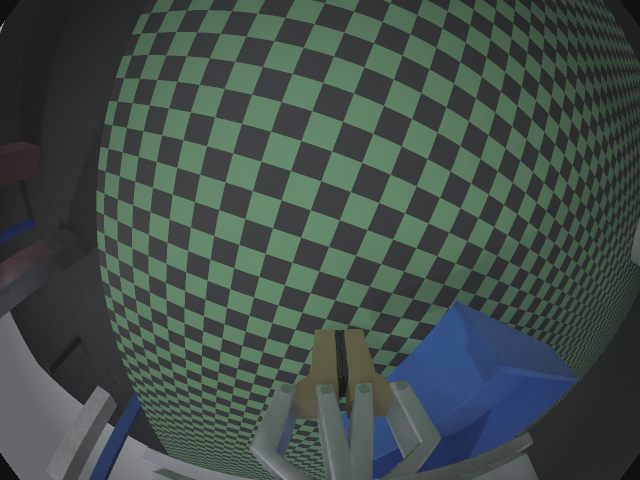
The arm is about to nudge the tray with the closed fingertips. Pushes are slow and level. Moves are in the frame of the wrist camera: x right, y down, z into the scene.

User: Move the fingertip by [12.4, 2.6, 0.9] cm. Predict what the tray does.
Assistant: It slides, and turns clockwise by about 30° (seen from above).

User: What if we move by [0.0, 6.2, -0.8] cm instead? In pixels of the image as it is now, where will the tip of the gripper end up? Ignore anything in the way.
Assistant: [336, 432]

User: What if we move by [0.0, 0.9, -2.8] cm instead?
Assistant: [342, 383]

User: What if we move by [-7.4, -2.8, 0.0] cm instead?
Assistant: [202, 287]

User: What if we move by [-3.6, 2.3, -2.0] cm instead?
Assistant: [266, 396]

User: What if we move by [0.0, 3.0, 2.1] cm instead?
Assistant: [334, 368]
